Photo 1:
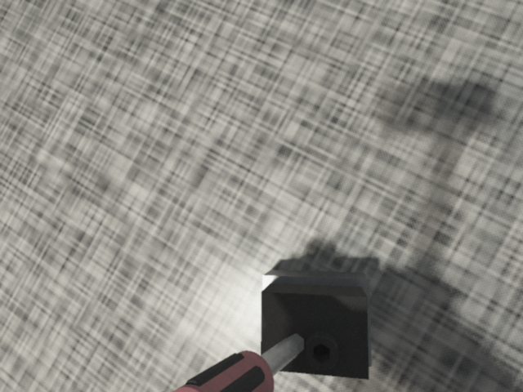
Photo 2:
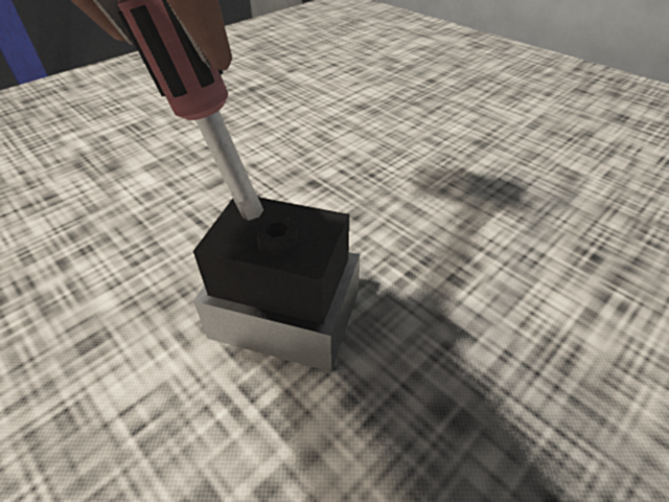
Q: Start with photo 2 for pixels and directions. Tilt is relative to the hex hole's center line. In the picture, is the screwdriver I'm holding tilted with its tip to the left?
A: No
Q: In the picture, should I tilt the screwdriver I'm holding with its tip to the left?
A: Yes
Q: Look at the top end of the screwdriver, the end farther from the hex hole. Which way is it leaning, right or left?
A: Left
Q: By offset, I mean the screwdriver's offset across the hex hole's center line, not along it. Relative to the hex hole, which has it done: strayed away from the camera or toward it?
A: away
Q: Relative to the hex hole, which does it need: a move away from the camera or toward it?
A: toward
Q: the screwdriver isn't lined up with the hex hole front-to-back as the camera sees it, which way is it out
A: back, away from the camera
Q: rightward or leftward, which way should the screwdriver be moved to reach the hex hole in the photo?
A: rightward
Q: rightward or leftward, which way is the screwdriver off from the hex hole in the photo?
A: leftward
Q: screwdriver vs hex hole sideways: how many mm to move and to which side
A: 8.5 mm, right
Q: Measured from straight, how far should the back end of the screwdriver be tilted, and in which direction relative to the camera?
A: 9.2°, toward the camera
